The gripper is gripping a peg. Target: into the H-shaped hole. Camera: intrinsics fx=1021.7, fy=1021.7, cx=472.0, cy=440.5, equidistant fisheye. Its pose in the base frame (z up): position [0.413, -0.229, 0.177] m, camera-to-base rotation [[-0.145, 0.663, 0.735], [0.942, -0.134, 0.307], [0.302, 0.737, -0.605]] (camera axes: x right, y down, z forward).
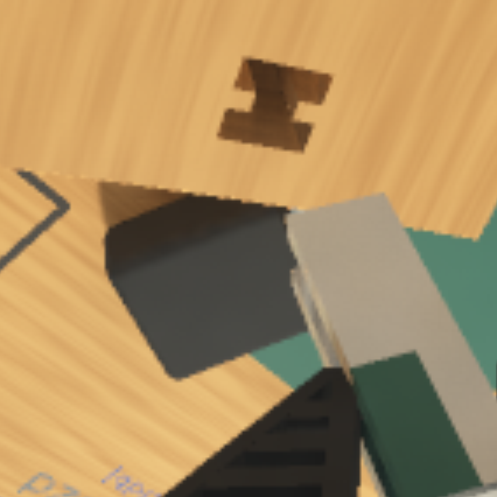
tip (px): (336,239)
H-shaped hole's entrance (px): (274,106)
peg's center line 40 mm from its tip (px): (428,433)
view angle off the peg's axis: 42°
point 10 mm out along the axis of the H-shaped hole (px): (283,134)
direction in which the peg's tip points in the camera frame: [-0.37, -0.74, 0.56]
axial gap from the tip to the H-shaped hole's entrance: 41.4 mm
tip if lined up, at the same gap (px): (317,242)
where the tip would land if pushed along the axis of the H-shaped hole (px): (290,105)
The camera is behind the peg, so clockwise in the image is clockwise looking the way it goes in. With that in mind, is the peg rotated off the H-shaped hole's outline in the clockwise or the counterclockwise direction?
It's rotated off in the counterclockwise direction.
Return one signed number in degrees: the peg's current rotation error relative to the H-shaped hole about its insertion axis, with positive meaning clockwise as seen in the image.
-23
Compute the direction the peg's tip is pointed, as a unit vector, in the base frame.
[-0.02, -0.08, -1.00]
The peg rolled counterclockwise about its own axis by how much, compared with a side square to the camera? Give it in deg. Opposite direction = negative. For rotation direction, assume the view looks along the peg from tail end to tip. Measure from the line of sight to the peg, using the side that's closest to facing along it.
-16
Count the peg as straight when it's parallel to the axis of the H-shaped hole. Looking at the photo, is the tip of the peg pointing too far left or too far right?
It's pointing too far left.
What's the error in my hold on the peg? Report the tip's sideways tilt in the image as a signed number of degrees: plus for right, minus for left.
-4°
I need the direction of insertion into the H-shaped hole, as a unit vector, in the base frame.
[0.00, 0.00, -1.00]
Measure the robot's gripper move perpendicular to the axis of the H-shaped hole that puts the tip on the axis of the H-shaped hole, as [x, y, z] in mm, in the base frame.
[0.1, -2.9, 0.0]
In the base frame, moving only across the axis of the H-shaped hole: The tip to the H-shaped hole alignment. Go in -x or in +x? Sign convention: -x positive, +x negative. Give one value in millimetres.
-0.1
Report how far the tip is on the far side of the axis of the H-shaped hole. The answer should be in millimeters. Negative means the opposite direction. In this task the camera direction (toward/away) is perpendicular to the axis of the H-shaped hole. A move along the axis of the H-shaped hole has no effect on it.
0.8
